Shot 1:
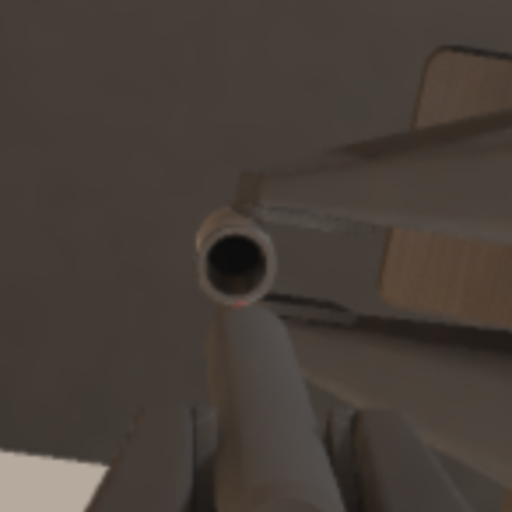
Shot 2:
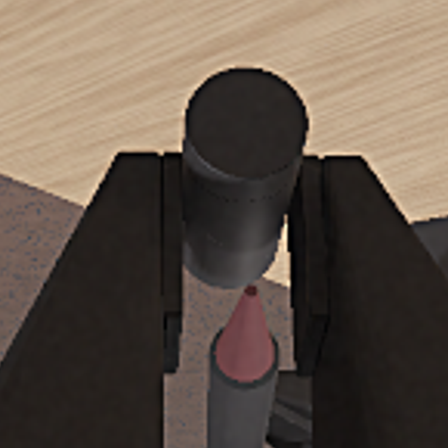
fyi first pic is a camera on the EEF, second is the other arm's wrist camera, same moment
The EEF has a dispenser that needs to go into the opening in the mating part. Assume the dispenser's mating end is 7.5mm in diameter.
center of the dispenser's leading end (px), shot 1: (239, 307)
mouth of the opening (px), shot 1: (235, 265)
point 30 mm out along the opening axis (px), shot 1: (239, 296)
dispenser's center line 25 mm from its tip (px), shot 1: (248, 349)
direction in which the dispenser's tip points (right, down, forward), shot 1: [0.04, -0.31, 0.95]
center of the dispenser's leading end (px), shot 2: (251, 290)
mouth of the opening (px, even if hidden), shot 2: (226, 241)
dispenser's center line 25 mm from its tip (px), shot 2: (244, 358)
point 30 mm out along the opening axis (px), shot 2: (212, 328)
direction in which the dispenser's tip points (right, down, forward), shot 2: [-0.05, -0.38, -0.92]
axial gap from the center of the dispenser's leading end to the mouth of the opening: 12.9 mm
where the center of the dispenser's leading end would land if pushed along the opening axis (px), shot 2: (260, 250)
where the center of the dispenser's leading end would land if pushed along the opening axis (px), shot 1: (238, 293)
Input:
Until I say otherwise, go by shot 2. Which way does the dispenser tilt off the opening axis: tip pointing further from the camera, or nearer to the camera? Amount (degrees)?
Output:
1 deg further
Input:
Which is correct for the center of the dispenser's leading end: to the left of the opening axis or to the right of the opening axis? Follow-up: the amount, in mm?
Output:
3.6 mm right
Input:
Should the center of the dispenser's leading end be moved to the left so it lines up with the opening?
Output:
yes
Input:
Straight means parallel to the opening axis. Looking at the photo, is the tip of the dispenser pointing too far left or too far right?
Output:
It's pointing too far left.
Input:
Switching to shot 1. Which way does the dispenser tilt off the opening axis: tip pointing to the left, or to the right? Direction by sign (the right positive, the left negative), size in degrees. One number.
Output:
-1
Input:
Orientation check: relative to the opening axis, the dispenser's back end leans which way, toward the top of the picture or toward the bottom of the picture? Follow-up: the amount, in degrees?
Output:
2 deg down
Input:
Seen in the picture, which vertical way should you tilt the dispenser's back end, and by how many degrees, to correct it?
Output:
Up, 2°
